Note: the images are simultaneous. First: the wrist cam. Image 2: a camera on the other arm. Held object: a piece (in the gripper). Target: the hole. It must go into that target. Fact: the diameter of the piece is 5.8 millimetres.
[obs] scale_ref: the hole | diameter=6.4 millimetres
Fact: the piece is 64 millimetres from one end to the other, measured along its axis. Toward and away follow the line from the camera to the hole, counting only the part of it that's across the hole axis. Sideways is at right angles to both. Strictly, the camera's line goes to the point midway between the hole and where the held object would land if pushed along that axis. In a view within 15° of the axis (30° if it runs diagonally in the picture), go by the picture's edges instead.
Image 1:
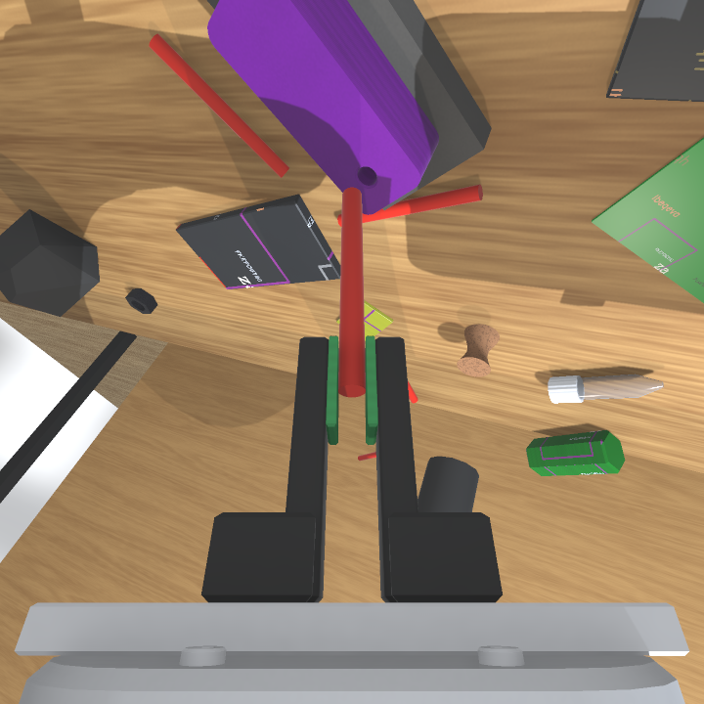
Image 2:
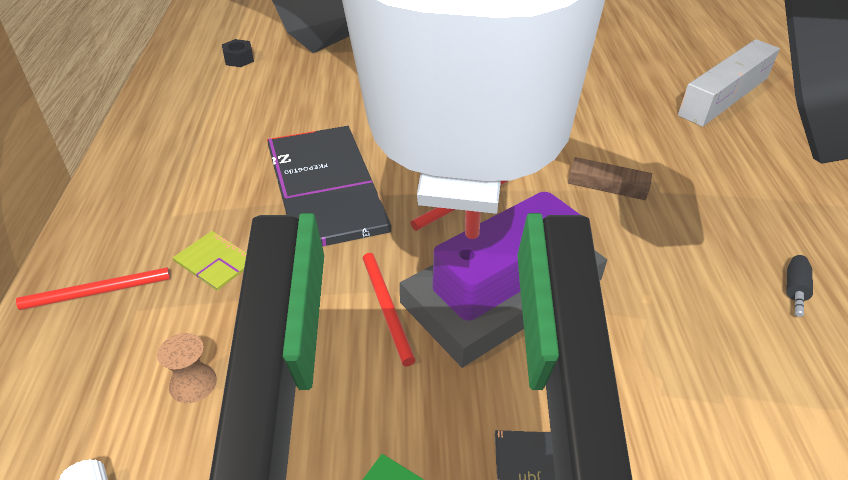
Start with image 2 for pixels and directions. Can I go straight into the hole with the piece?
No. Tilt the piece's back end 20.9° away from the camera, pivoting on its tip. Shift the piece 1.3 mm left. Then push it straight in.

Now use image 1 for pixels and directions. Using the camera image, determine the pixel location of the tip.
(352, 195)

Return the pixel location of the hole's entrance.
(366, 177)

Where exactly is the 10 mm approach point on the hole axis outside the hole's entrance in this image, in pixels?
(355, 196)

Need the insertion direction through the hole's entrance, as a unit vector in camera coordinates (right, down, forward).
[0.36, -0.78, 0.51]

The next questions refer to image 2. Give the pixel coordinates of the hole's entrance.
(467, 253)

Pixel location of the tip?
(472, 232)

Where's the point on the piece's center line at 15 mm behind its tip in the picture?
(472, 215)

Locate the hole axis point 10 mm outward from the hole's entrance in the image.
(468, 235)

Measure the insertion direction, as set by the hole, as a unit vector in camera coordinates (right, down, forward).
[-0.01, 0.72, 0.69]

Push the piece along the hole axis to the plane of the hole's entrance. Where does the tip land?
(470, 253)

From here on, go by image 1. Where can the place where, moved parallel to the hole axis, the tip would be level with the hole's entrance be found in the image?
(365, 173)

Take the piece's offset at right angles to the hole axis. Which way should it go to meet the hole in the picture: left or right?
Right

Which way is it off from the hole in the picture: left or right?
Left
